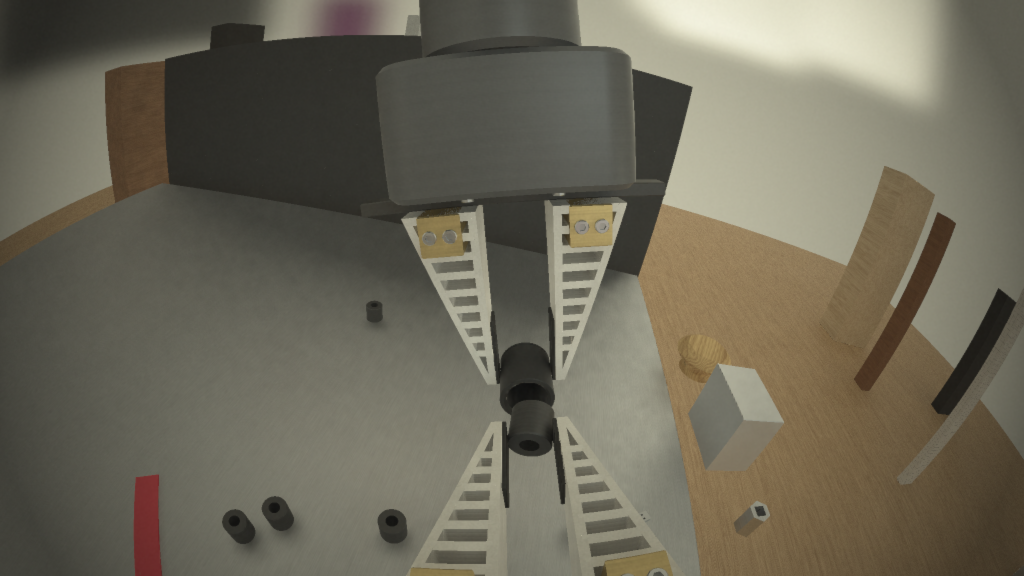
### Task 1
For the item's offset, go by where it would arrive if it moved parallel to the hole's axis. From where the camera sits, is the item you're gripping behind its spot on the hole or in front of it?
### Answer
In front

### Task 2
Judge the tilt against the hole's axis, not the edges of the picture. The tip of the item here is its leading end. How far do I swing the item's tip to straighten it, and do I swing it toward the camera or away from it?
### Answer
8°, away from the camera

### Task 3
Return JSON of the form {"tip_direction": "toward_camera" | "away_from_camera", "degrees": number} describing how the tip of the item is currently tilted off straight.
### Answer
{"tip_direction": "toward_camera", "degrees": 8}

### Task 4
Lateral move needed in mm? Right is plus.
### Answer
-2.2 mm

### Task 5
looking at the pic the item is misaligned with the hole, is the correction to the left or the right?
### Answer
to the left

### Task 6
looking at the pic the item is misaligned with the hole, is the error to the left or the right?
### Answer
to the right

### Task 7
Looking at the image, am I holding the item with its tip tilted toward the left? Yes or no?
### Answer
No

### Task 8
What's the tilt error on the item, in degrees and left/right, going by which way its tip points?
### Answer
9° right

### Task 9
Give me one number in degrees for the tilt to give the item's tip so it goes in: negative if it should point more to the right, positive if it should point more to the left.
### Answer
+9°
